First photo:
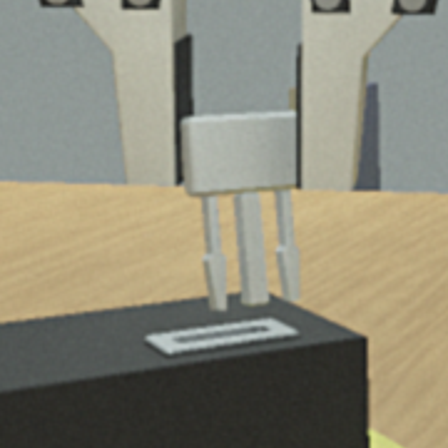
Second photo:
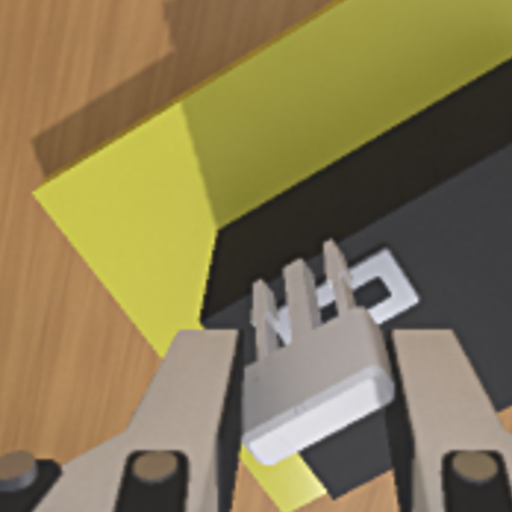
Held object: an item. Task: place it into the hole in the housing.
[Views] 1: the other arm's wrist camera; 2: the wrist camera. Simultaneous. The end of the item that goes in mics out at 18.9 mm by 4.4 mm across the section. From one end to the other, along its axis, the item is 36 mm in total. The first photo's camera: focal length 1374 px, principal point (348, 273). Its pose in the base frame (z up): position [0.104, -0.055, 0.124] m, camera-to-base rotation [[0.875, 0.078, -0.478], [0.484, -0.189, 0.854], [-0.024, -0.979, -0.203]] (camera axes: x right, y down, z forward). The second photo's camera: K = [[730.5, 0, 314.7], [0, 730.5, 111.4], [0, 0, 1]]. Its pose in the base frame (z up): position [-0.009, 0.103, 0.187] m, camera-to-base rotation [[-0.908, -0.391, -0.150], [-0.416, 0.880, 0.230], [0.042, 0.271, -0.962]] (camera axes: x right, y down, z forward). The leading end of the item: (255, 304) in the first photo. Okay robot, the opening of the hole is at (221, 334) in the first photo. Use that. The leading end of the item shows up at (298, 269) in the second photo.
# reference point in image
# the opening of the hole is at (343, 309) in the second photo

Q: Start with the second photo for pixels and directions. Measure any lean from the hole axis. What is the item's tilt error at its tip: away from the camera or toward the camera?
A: The tip is off by 7° toward the camera.
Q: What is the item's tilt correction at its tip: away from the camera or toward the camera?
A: The tip needs 7° away from the camera.
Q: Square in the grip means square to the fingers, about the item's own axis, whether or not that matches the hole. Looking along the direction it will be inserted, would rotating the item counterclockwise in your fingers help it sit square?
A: No
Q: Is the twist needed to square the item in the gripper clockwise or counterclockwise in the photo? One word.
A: clockwise
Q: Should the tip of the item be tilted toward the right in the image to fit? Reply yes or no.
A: yes
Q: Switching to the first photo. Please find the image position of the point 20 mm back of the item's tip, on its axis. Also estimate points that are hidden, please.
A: (246, 200)
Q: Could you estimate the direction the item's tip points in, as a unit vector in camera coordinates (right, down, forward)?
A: [0.08, 0.99, 0.07]
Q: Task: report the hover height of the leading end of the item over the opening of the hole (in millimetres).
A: 9.4
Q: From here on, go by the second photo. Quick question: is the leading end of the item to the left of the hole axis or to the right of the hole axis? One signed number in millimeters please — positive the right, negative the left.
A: -8.0
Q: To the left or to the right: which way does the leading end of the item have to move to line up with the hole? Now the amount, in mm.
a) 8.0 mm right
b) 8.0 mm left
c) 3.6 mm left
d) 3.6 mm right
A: a
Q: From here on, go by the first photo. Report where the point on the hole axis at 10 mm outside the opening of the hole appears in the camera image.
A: (219, 286)
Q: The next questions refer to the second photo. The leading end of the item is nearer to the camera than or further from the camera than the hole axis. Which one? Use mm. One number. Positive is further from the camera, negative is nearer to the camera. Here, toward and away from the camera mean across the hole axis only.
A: -14.9
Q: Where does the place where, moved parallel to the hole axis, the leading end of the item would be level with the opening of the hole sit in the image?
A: (297, 247)
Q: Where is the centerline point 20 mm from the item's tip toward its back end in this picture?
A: (308, 343)
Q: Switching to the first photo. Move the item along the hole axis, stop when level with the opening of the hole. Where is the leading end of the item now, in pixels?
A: (257, 352)
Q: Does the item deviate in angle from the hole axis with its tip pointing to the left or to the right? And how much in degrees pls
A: 3 degrees right
